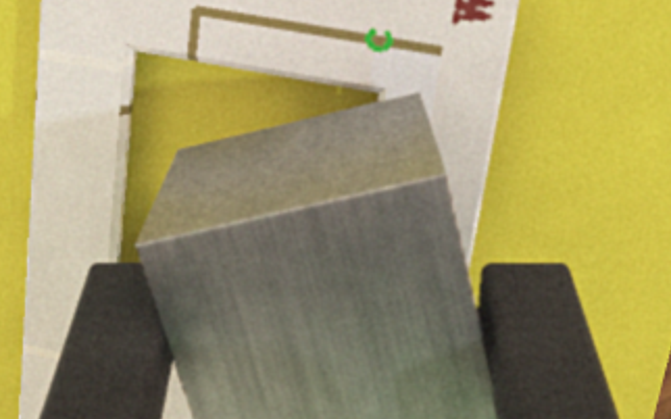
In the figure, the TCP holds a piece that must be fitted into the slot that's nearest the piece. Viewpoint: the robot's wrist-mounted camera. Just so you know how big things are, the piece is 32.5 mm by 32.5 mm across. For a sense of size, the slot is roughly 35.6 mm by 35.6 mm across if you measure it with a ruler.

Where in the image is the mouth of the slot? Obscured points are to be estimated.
(239, 192)

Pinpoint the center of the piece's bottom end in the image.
(327, 232)

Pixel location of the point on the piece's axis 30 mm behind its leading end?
(327, 343)

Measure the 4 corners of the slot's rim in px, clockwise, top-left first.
(131, 51), (378, 94), (343, 327), (112, 280)

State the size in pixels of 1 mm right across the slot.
6.7

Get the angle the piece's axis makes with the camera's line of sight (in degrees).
23°

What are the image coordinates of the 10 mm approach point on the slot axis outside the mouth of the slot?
(219, 215)

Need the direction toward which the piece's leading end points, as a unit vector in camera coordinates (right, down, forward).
[0.00, -0.29, 0.96]

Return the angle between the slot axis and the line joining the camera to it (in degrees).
24°

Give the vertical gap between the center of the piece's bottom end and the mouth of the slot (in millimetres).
8.1 mm

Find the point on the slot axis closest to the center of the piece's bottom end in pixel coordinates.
(223, 211)

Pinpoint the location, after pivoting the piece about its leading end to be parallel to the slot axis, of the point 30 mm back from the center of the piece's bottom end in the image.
(278, 332)

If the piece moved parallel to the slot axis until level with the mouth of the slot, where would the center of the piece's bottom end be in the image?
(337, 212)

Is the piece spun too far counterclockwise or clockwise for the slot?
Counterclockwise

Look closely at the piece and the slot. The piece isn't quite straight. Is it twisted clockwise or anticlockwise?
anticlockwise

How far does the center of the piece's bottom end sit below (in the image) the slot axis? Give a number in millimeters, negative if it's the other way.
2.2

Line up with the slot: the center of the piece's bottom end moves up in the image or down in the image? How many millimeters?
up, 2.2 mm

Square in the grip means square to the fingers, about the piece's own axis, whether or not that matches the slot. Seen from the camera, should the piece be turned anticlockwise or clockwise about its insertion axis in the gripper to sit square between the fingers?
Clockwise

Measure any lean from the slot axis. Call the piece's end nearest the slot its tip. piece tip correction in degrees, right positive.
10

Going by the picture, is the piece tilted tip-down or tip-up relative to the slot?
tip-up

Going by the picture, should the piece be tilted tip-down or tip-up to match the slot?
tip-down
